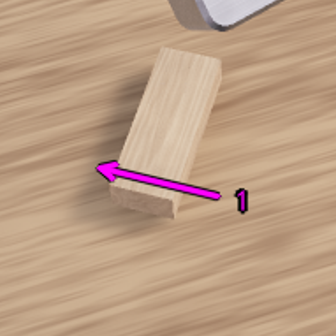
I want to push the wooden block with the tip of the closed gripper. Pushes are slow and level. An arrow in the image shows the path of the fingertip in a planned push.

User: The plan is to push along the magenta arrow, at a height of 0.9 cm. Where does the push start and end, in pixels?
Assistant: From [217, 196] to [100, 168]

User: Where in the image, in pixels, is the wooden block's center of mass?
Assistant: [167, 130]

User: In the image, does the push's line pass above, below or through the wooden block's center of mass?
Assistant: Below it

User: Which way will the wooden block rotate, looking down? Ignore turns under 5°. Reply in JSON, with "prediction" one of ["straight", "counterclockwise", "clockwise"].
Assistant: {"prediction": "clockwise"}
